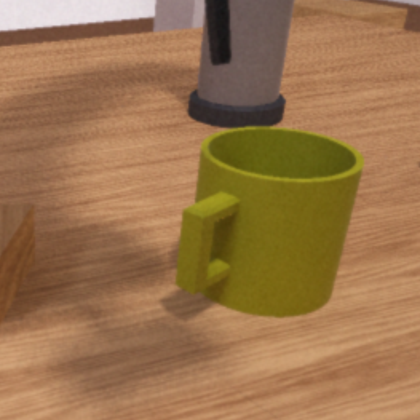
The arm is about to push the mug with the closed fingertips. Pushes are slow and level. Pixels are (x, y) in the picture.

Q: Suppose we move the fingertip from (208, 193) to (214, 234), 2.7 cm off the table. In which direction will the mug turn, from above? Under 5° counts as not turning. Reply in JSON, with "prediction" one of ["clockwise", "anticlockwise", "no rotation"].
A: {"prediction": "anticlockwise"}
